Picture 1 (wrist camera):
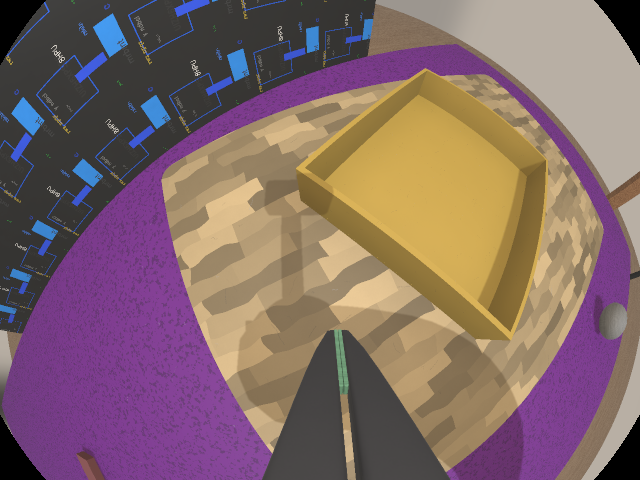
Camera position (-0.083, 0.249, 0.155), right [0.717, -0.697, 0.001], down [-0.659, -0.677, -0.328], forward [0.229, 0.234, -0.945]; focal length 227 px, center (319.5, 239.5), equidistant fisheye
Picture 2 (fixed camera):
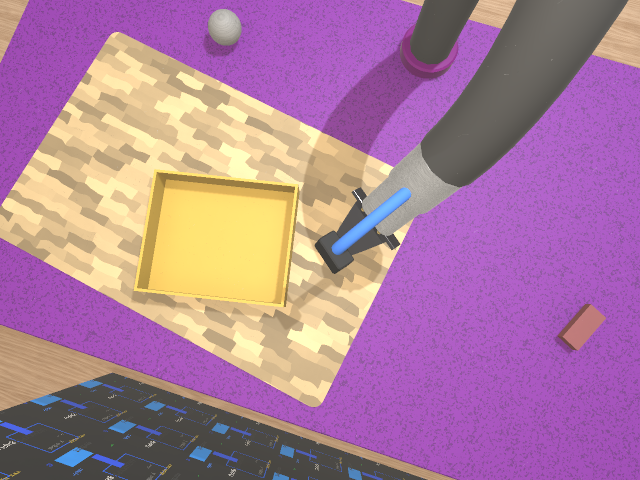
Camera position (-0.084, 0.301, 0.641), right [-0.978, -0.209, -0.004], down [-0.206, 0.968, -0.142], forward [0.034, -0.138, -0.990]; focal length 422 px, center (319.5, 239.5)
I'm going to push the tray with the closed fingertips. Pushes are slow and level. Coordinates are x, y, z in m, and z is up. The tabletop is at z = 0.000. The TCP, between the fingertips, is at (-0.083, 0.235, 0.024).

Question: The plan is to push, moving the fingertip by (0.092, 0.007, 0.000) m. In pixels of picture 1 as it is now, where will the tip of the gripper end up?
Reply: (424, 222)

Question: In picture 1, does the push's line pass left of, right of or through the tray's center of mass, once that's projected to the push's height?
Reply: Through it

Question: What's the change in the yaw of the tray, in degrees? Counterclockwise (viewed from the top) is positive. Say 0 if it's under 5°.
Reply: 0

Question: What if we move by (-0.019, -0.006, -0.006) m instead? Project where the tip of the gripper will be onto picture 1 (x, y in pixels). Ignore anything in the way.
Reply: (321, 361)
